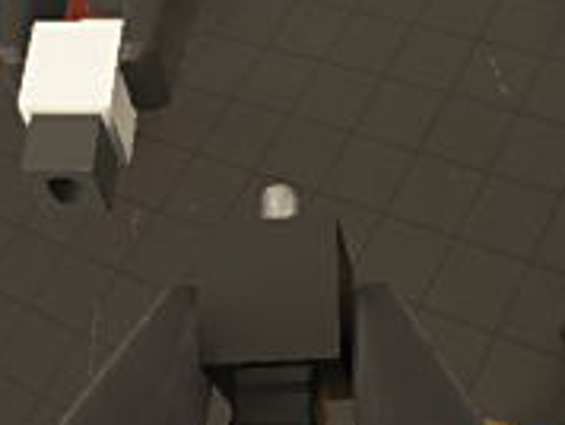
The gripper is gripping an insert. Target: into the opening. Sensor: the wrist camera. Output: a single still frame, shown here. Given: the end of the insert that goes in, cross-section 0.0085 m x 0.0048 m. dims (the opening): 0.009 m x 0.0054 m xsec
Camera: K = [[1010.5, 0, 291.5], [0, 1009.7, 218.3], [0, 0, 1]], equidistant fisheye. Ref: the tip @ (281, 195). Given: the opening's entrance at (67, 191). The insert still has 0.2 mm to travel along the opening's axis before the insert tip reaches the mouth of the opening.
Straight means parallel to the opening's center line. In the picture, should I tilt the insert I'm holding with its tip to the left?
No
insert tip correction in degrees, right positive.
2
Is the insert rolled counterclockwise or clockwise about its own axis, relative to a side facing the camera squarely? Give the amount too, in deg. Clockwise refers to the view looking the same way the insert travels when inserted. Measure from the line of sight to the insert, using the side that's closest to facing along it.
counterclockwise, 10 degrees
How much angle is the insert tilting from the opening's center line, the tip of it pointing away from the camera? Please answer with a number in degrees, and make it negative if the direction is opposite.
1
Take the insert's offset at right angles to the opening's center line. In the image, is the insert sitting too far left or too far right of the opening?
Right
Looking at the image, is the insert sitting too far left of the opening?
No
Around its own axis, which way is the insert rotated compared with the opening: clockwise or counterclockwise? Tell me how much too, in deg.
counterclockwise, 8 degrees
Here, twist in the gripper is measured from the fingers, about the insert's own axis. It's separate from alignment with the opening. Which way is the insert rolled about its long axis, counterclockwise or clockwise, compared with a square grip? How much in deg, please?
counterclockwise, 8 degrees
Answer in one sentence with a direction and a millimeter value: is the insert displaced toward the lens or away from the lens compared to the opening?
It is displaced 5.7 mm toward the lens.
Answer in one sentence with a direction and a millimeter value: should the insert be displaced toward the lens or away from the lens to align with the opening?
It should be displaced 5.7 mm away from the lens.
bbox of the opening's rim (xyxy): [46, 177, 88, 204]
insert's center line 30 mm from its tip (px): (280, 404)
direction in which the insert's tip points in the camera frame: [0.00, -0.90, 0.43]
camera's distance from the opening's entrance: 14.7 cm
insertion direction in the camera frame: [0.04, -0.91, 0.42]
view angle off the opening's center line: 65 degrees
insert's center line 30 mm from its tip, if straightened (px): (271, 404)
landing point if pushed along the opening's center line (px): (281, 194)
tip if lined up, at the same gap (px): (67, 192)
